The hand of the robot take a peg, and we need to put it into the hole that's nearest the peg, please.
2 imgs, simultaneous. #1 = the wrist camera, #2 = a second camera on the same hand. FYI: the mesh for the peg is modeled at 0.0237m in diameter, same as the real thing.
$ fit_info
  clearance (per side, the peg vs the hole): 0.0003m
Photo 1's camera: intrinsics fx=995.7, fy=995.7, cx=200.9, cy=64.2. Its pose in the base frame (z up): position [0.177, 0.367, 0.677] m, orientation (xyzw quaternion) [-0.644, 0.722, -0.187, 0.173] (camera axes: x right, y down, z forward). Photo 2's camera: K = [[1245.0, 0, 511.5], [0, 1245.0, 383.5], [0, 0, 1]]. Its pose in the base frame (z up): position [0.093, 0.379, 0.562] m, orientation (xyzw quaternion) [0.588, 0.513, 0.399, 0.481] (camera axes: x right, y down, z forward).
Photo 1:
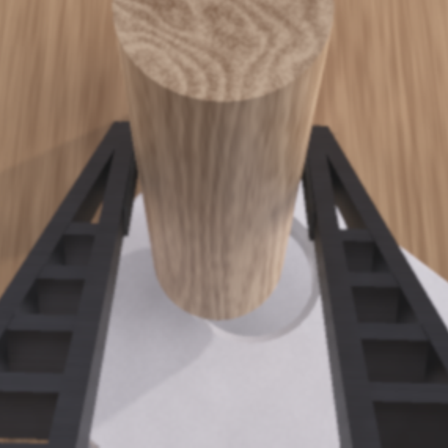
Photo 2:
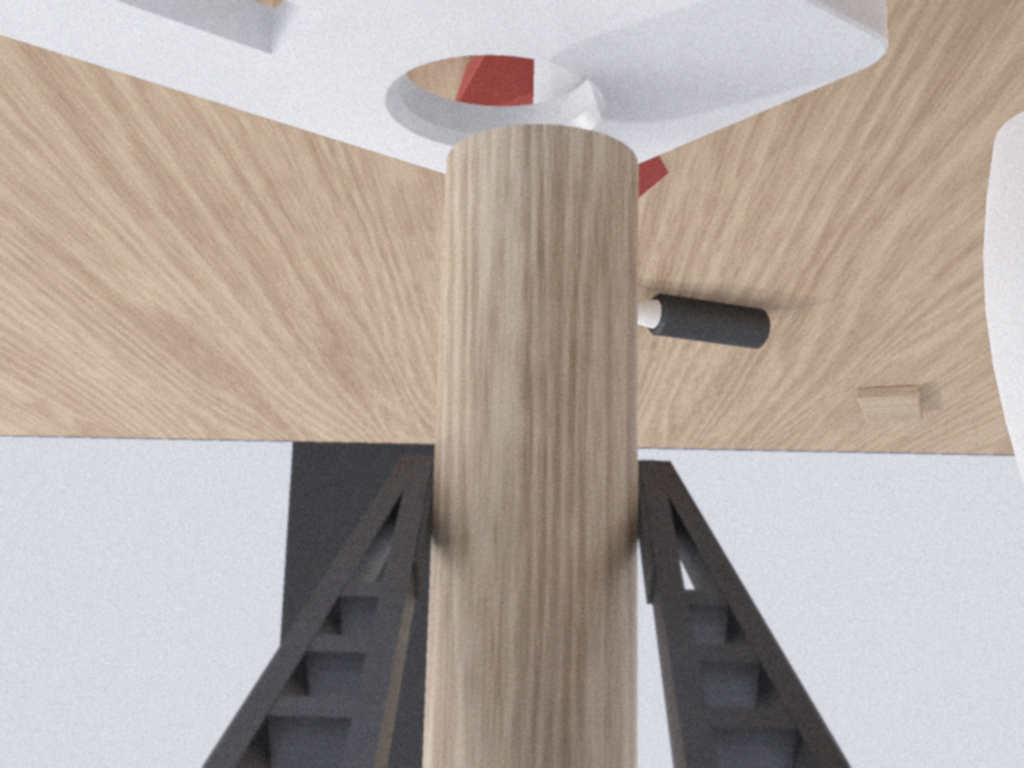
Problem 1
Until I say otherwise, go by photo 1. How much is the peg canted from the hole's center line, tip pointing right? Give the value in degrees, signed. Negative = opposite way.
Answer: 0.0
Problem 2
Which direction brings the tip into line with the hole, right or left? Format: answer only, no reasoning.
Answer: right
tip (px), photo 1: [218, 255]
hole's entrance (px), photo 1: [249, 269]
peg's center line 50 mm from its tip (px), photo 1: [220, 140]
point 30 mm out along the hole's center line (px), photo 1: [255, 211]
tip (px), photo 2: [542, 165]
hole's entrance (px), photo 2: [495, 107]
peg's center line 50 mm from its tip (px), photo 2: [533, 573]
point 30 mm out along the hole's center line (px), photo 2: [488, 339]
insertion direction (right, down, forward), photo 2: [0.02, -0.98, 0.22]
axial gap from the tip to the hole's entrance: 8 mm
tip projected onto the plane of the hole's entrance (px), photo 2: [543, 108]
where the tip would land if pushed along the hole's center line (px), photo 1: [217, 268]
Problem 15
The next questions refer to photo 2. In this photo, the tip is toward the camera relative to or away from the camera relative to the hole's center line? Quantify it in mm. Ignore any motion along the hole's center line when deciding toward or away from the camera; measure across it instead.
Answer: 0 mm
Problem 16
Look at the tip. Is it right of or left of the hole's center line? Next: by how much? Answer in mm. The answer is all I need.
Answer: right, 6 mm
